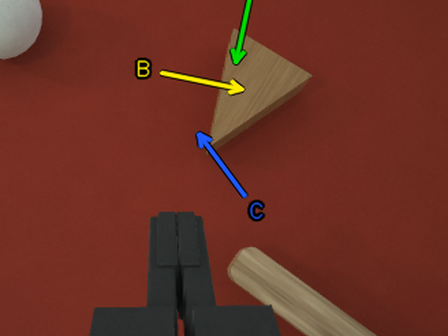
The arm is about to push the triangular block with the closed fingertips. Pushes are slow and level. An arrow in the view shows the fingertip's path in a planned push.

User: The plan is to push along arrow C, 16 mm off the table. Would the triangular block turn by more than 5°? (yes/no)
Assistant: yes
